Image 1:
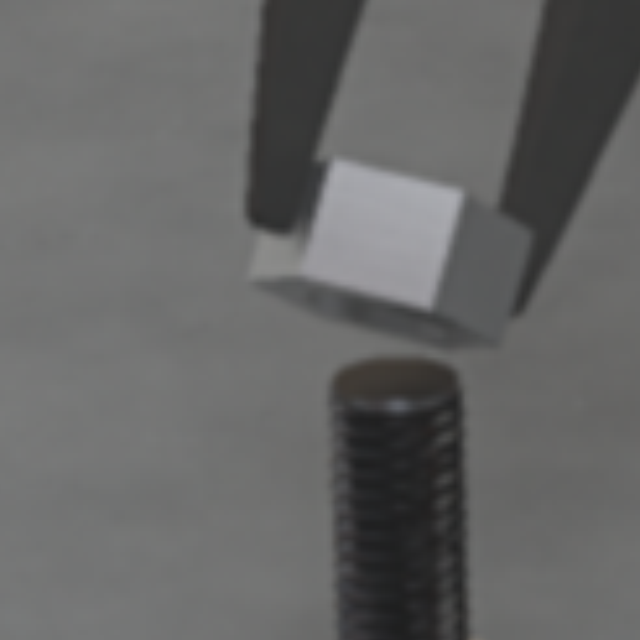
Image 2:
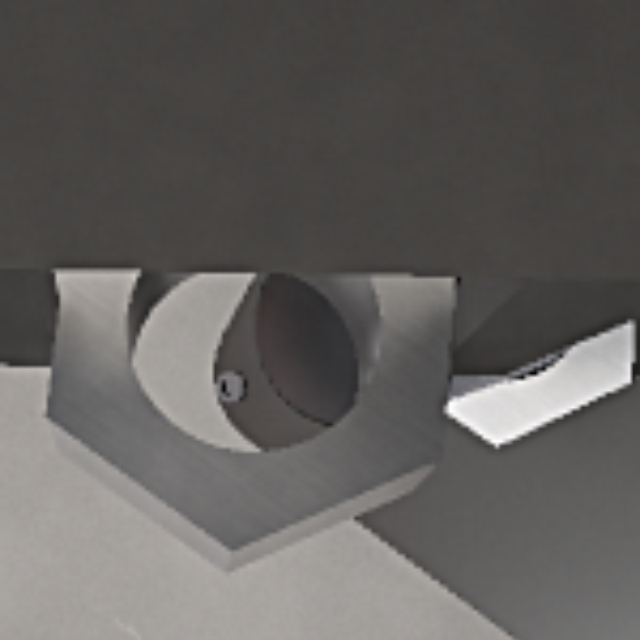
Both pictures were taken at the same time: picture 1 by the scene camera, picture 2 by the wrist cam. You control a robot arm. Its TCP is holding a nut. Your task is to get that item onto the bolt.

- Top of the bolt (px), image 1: [395, 379]
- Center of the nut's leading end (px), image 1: [373, 315]
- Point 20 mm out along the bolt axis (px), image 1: [391, 247]
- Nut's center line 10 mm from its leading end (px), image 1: [392, 247]
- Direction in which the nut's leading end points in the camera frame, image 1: [-0.27, 0.95, -0.13]
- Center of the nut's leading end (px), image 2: [245, 373]
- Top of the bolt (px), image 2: [340, 330]
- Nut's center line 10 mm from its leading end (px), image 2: [249, 346]
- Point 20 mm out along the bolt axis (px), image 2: [246, 350]
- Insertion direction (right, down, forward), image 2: [0.51, -0.09, 0.85]
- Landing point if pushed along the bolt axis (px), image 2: [299, 360]
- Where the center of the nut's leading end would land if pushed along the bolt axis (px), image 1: [375, 392]
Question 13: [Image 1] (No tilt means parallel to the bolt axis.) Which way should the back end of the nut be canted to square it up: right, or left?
It should be canted left.
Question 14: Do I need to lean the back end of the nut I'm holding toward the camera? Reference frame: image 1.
Yes.
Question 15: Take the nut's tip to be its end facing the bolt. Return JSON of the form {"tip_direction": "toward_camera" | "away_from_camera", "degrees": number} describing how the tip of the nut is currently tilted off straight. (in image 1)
{"tip_direction": "toward_camera", "degrees": 31}
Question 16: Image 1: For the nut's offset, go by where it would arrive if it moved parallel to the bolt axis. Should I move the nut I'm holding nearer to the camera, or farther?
I should move it farther.
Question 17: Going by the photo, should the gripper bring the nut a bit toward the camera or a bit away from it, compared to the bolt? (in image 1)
A bit away from the camera, 4.5 mm.
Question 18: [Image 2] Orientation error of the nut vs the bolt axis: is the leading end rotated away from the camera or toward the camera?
Away
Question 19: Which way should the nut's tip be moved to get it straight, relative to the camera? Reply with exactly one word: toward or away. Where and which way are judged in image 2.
toward
